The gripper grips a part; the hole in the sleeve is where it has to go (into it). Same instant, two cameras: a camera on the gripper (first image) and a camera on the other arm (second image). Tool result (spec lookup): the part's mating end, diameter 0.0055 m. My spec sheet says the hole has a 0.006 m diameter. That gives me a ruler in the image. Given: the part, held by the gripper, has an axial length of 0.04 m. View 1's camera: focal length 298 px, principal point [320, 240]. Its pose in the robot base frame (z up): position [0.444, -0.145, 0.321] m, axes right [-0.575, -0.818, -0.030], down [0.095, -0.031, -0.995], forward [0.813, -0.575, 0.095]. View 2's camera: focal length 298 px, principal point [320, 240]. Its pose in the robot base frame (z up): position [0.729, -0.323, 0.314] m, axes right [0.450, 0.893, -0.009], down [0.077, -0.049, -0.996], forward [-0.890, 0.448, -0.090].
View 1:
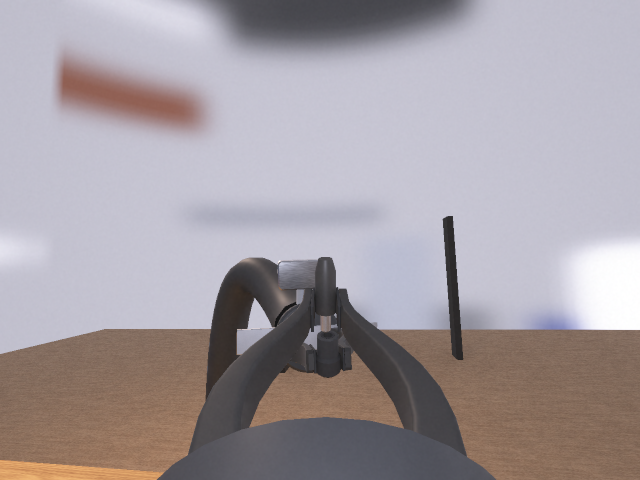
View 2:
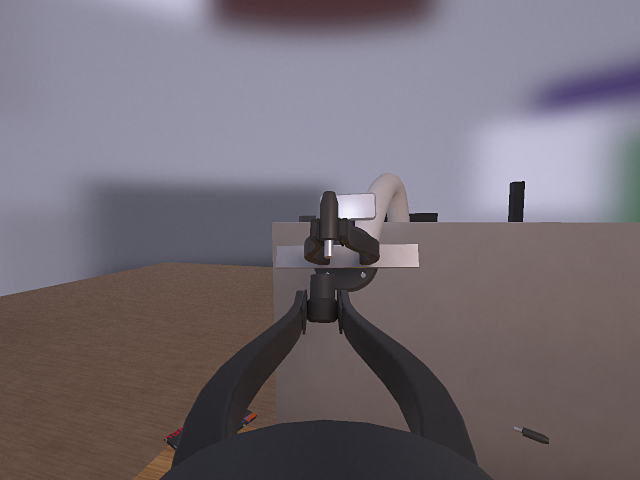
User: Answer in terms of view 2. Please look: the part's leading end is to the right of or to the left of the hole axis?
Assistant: Right
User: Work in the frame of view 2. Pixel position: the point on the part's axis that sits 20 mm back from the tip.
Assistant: [329, 224]
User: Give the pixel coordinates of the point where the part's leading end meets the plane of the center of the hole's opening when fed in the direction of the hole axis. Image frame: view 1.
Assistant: [325, 349]
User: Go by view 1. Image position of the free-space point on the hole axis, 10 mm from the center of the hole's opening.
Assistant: [327, 319]
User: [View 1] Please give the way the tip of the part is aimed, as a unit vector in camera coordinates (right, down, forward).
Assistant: [0.01, 0.98, 0.20]
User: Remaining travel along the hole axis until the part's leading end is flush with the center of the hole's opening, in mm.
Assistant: 11.0 mm
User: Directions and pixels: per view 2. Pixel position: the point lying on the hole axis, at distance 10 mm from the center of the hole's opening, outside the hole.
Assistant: [322, 256]
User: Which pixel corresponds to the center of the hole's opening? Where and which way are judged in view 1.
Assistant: [327, 335]
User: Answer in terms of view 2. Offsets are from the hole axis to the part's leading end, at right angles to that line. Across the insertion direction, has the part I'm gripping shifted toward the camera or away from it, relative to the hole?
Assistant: It has shifted away from the camera.
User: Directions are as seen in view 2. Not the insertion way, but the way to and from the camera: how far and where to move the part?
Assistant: 14.7 mm closer to the camera
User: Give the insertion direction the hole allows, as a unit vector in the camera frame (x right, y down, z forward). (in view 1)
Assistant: [0.01, 0.98, 0.20]
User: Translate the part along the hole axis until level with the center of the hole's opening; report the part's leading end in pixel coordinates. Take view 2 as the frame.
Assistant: [328, 277]
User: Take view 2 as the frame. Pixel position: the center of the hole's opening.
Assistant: [322, 274]
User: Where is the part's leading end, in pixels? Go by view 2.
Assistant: [328, 258]
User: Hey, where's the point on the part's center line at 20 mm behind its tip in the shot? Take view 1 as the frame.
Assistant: [325, 295]
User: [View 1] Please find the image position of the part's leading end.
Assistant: [325, 330]
